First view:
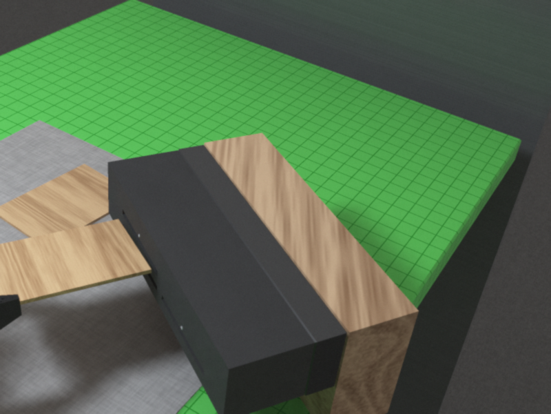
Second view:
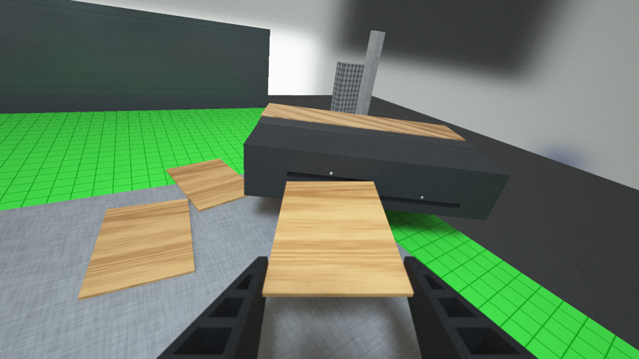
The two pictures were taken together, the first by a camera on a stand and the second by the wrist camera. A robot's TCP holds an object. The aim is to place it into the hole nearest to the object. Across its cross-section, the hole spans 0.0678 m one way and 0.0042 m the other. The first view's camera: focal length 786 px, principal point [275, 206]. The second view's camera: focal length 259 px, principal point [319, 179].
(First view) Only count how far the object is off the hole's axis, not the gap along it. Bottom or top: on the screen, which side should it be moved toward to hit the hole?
top
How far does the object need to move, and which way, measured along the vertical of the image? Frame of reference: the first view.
1.4 mm toward the top
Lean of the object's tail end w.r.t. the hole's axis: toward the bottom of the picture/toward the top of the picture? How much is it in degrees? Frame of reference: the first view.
0.3° down
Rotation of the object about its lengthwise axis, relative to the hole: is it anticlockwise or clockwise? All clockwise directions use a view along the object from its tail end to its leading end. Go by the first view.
anticlockwise
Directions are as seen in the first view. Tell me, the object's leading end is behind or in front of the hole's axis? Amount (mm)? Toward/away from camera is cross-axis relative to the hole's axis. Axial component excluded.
1.2 mm behind
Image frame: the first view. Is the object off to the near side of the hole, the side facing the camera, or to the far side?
far
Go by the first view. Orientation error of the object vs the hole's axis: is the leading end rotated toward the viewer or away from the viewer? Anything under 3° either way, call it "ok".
ok
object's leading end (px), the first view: [134, 244]
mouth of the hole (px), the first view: [139, 241]
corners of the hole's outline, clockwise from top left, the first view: [122, 209], [157, 271], [157, 276], [122, 214]
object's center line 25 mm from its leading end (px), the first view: [97, 253]
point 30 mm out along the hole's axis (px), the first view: [94, 251]
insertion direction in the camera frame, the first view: [0.88, -0.19, 0.43]
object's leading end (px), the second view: [330, 182]
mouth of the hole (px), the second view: [330, 178]
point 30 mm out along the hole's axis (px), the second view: [332, 200]
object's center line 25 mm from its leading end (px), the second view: [331, 201]
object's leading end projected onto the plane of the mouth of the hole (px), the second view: [329, 180]
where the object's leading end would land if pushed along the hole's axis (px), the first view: [139, 243]
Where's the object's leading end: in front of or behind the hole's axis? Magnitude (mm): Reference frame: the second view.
1.8 mm behind
